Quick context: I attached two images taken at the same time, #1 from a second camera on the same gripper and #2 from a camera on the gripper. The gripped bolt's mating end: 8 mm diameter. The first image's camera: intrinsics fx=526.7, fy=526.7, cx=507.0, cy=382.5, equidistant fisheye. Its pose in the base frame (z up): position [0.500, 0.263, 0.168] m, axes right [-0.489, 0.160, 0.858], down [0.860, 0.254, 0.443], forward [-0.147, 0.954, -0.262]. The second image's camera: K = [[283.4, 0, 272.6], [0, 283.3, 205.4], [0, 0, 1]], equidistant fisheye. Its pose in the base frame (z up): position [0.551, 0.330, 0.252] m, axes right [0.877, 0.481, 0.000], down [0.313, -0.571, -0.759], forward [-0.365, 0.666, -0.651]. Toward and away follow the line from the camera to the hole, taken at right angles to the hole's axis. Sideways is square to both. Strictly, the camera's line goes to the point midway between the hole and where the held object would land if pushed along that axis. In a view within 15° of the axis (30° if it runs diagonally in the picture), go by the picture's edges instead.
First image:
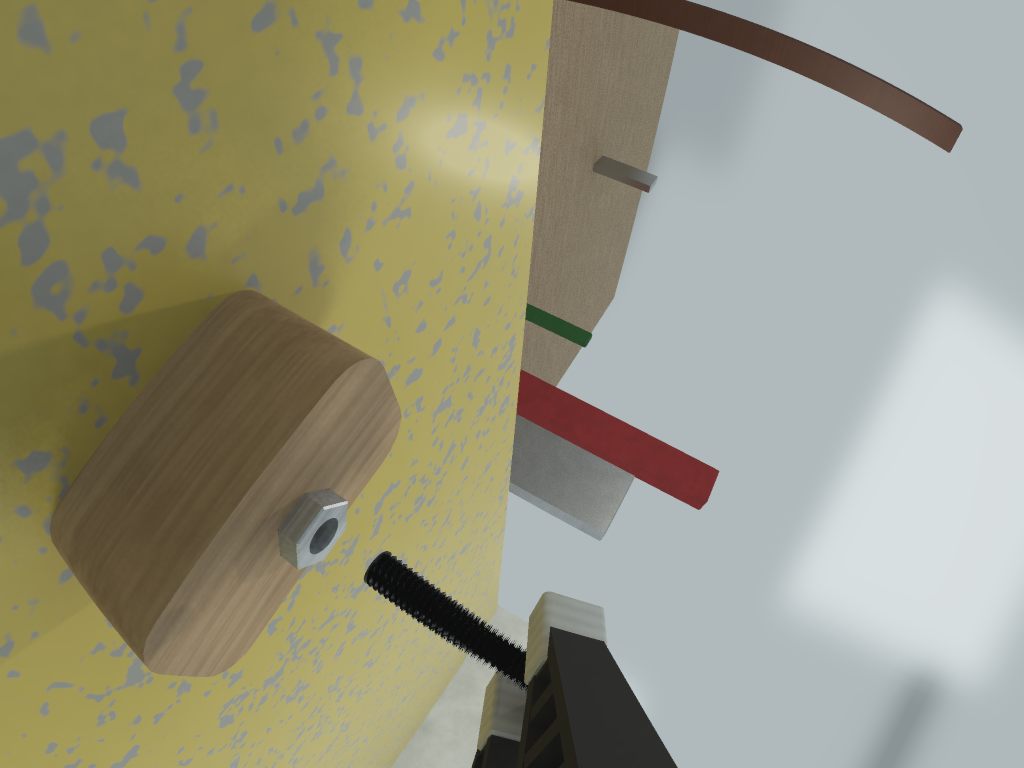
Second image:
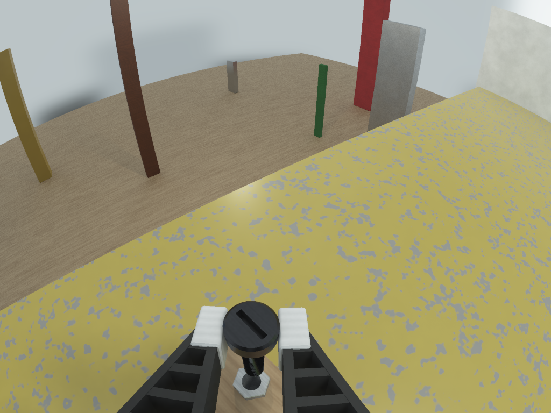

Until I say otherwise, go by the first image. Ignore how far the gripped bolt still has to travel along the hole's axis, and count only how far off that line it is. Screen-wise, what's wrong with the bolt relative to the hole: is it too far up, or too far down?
It's too far up on the screen.
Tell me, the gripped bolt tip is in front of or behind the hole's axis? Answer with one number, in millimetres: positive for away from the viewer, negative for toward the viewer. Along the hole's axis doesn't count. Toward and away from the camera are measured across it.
3
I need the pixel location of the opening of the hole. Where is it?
(324, 536)
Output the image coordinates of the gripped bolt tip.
(376, 566)
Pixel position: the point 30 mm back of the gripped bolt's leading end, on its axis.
(508, 658)
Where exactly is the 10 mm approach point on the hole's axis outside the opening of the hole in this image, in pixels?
(364, 565)
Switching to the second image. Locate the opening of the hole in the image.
(251, 381)
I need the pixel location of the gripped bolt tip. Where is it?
(254, 367)
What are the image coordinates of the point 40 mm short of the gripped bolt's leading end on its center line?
(251, 331)
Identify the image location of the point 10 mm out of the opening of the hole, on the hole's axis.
(249, 375)
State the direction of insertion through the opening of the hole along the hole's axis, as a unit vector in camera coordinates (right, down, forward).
[0.00, 0.76, 0.65]
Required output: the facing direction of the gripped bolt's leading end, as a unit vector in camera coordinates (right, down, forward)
[-0.04, 0.74, 0.67]
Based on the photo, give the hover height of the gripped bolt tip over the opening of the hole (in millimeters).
11 mm
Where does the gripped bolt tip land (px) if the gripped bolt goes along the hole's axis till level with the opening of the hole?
(255, 374)
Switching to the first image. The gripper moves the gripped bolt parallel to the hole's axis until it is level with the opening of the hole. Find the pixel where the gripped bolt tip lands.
(333, 535)
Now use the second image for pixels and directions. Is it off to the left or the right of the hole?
right
